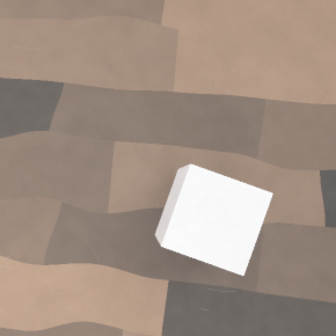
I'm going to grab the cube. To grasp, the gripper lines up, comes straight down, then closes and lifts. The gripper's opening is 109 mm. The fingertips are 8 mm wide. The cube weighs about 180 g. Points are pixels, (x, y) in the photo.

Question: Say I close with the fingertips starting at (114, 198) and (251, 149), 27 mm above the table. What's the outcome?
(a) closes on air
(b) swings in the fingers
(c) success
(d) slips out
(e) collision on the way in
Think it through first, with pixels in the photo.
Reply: Way in: clear.
The fingers overlap it by 31 mm from their tips.
They meet a corner or a slope.
That's too steep for friction to hold.
Answer: d
